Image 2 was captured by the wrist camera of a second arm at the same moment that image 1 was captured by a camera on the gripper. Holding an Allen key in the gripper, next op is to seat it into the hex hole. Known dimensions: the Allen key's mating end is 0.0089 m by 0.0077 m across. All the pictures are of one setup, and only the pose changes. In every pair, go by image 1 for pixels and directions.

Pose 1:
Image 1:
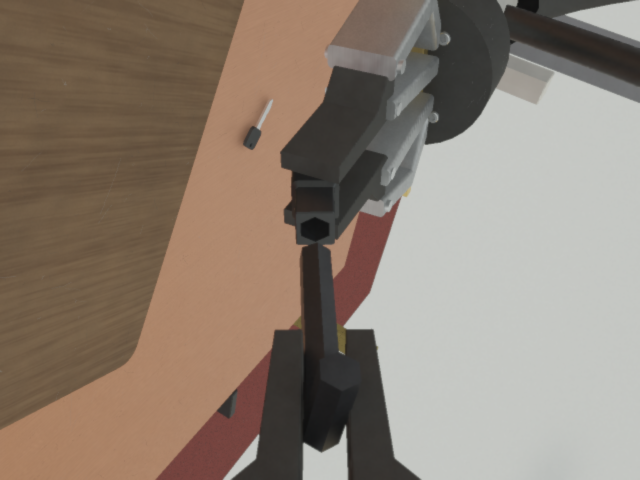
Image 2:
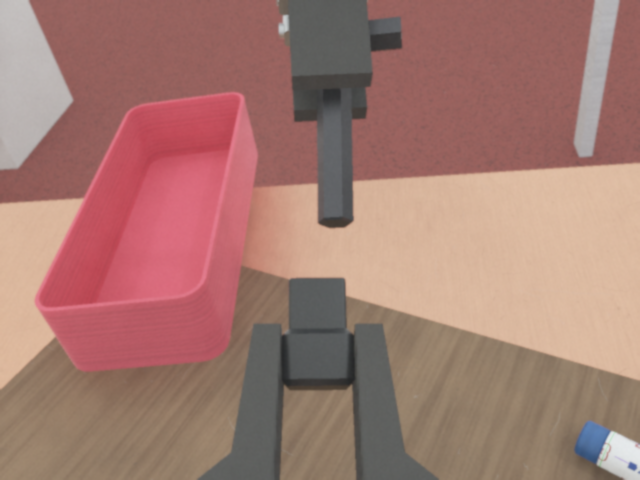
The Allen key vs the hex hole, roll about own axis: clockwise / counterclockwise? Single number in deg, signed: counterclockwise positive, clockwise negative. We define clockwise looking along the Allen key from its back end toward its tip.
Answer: -10

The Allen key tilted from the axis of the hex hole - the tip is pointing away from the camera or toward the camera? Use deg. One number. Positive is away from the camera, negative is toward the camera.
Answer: 1
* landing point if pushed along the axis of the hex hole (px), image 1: (315,217)
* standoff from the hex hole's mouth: 1.5 cm

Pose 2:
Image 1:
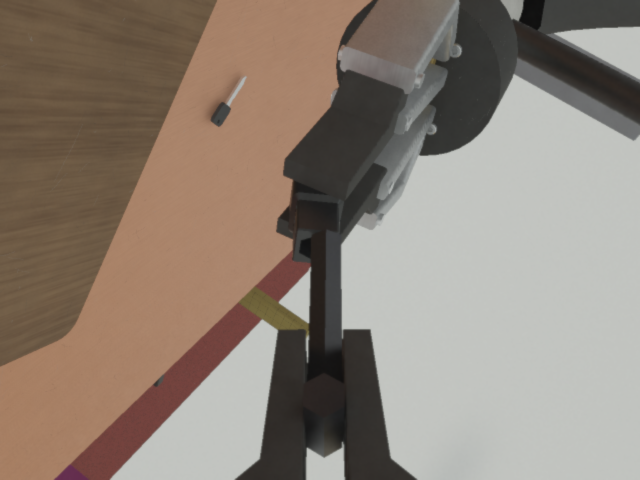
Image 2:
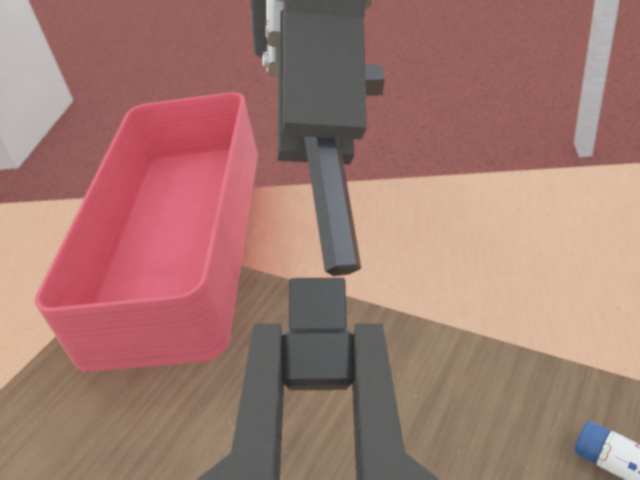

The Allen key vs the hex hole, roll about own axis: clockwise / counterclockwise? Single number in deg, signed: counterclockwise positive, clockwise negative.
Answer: 8

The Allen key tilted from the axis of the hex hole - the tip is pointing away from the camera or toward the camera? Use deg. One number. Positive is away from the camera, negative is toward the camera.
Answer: -7

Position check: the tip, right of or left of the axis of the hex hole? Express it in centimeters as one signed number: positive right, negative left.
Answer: 0.3
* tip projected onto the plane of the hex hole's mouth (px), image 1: (326,232)
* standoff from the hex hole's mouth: 0.2 cm

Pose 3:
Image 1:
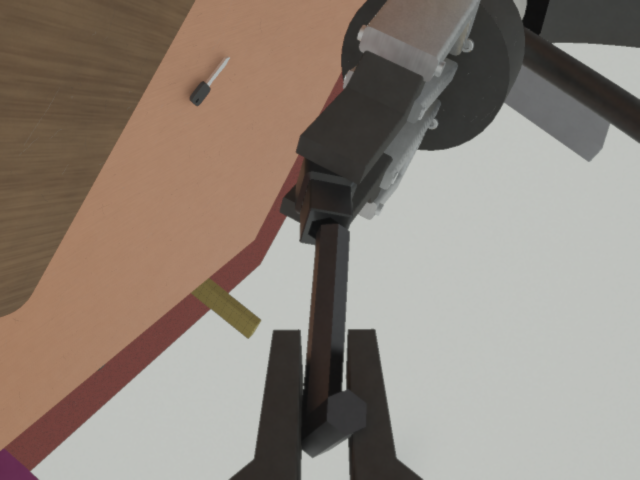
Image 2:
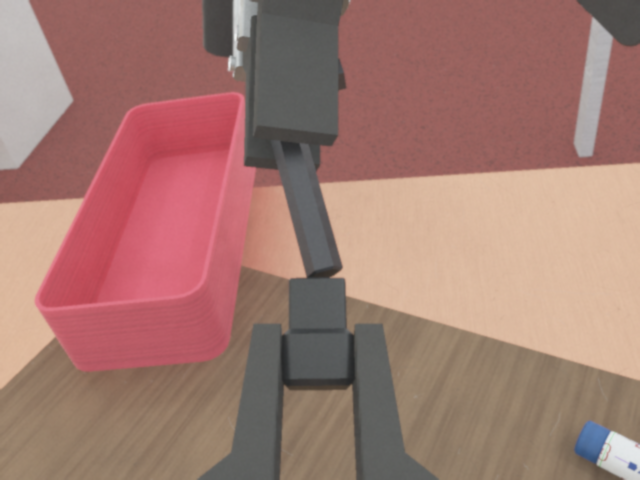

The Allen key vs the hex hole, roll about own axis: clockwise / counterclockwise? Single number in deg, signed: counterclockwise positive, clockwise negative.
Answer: -3

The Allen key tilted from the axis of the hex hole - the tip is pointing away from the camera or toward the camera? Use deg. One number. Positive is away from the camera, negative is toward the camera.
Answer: -13

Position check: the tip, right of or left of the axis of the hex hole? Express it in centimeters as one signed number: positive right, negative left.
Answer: 0.2
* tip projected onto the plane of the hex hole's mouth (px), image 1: (333,226)
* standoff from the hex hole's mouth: 0.2 cm

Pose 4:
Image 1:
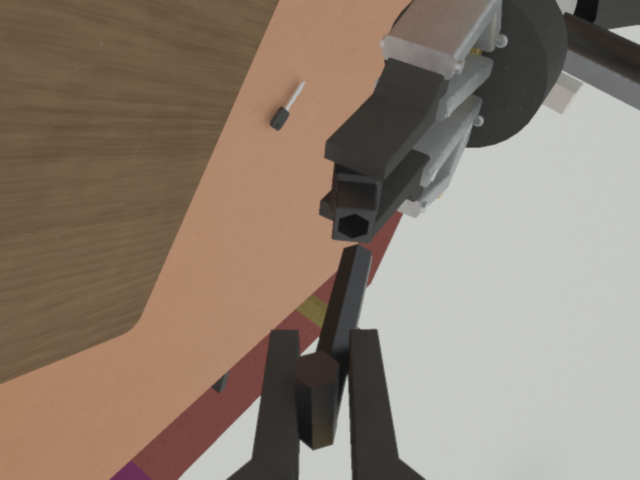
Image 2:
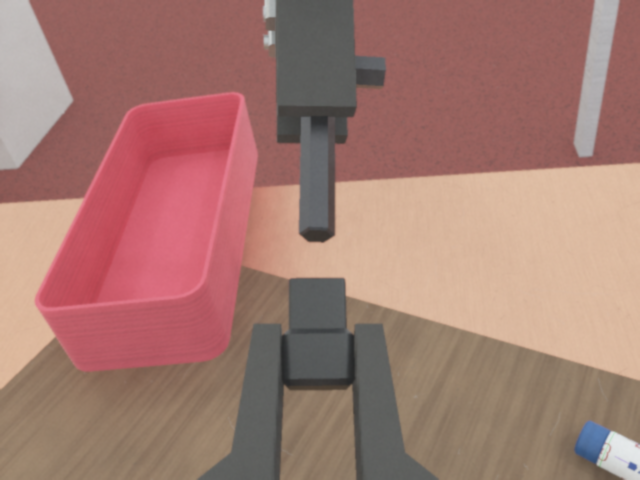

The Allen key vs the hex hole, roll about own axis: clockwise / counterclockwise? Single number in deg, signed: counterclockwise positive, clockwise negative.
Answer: 4

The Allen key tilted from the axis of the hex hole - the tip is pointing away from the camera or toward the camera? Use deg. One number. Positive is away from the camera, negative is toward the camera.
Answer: 2

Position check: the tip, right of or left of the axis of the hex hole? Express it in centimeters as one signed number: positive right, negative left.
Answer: 0.2
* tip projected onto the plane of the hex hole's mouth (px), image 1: (359,226)
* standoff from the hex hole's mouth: 1.1 cm
